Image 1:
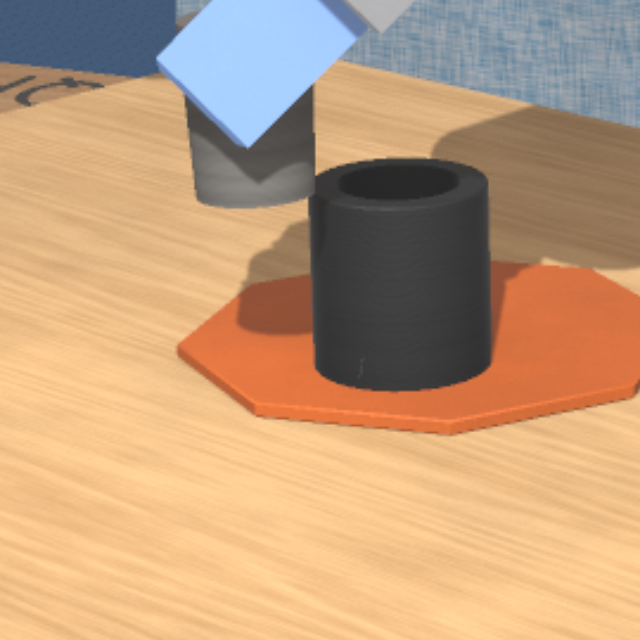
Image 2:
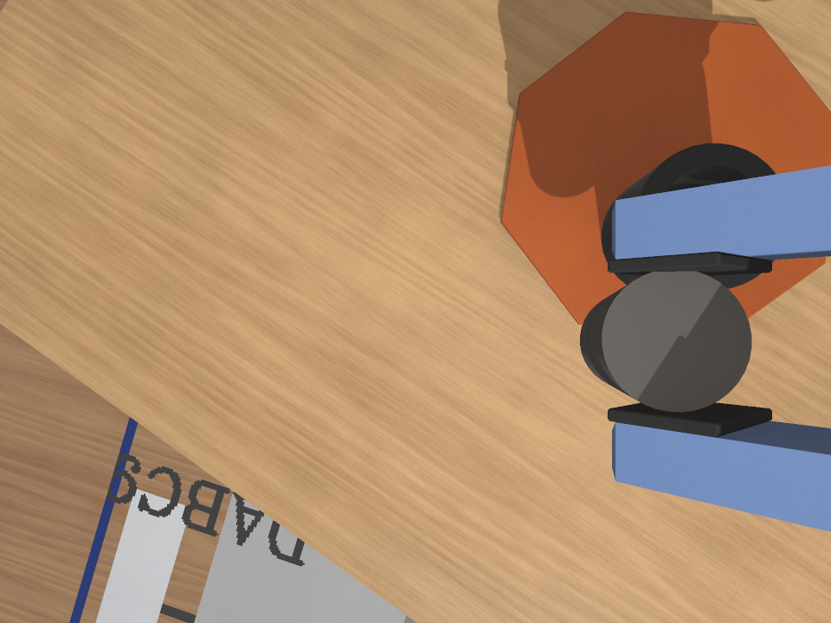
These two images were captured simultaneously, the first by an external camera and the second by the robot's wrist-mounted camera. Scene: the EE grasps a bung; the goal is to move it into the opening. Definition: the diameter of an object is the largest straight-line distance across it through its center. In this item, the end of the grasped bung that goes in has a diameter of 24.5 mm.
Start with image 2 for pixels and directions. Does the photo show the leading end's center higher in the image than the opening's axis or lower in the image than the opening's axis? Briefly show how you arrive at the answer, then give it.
Leading end at (629, 340), opening at (713, 216)
Gap along the axis ≈ 6.0 mm
Pushed straight in, it lands at (622, 339)
Its miss has a component of 105.6 px toward the bottom of the picture
Scale that way ≈ 4.05 px/mm
Offset = 105.6 / 4.05 = 26.1 mm
=> lower

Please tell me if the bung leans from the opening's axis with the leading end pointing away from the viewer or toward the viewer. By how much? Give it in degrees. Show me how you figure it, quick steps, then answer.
Leading end at (629, 340)
30 mm back along its center line: (667, 340)
If it were straight, that would be at (674, 347)
The difference has a component of 4.8 px toward the viewer
At about 5.47 px/mm, that's 4.8 / 5.47 = 0.9 mm
Its back end leans asin(0.9 / 30) = 2° that way, so its leading end points away from the viewer
=> away, 2°

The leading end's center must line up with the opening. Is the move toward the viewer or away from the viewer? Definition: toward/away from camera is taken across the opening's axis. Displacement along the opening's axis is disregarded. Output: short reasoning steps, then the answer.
Image 2: leading end at (629, 340), opening at (713, 216)
Image 1: leading end at (255, 193), opening at (398, 182)
Let g be the gap along the axis, d the offset away from image 2's camera, and s the offset downward in image 2
s ≈ 26.1 mm
In image 2 it looks -26.3 mm out along the axis: 0.4 g + 0.9 d - 0.18 s = -26.3
In image 1 it looks -1.5 mm out along the axis: 0.96 g - 0.01 d - 0.28 s = -1.5
Solving: g = 5.8 mm, d = -26.6 mm
=> away

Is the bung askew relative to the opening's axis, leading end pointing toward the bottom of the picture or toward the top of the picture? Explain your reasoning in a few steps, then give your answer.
Leading end at (629, 340)
30 mm back along its center line: (667, 340)
If it were straight, that would be at (674, 347)
The difference has a component of 8.5 px toward the top of the picture
At about 5.31 px/mm, that's 8.5 / 5.31 = 1.6 mm
Its back end leans asin(1.6 / 30) = 3° that way, so its leading end points toward the bottom of the picture
=> down

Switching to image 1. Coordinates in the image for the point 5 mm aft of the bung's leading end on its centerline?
(254, 168)

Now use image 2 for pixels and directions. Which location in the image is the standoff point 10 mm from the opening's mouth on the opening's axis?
(731, 209)

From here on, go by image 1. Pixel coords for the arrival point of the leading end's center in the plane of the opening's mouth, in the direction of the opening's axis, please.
(257, 223)

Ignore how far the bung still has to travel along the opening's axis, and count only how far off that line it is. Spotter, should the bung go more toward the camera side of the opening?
No

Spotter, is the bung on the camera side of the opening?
Yes
